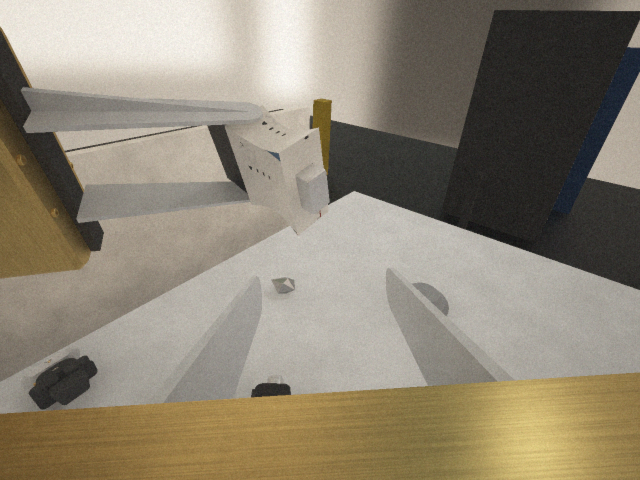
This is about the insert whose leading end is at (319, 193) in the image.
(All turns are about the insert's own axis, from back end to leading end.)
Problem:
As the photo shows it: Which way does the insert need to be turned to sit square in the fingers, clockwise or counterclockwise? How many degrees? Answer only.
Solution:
9° clockwise
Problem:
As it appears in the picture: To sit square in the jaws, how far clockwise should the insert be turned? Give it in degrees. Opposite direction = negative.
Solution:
9
